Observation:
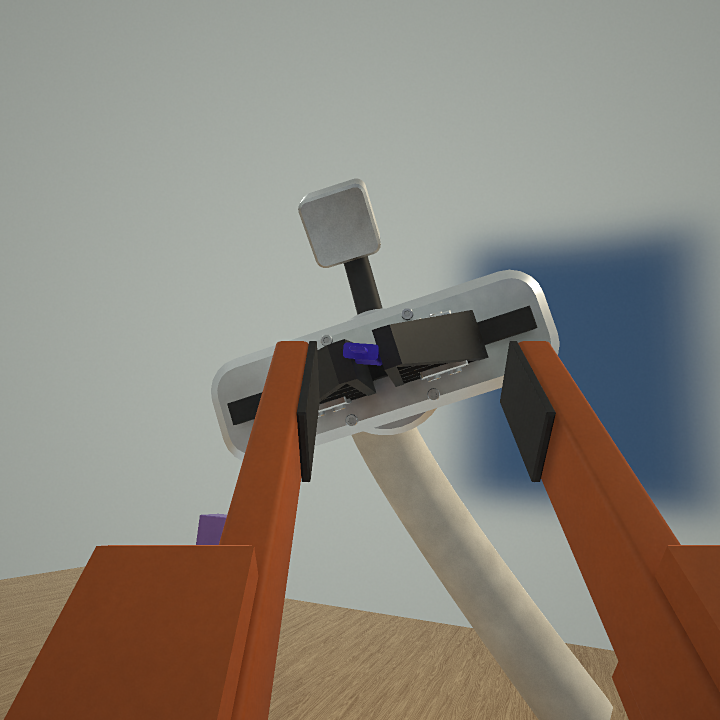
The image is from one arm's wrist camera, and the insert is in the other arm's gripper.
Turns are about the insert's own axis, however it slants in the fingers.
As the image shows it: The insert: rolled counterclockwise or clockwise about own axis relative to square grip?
clockwise

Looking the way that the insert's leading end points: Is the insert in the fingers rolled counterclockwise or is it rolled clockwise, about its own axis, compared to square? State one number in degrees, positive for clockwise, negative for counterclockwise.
-22.2
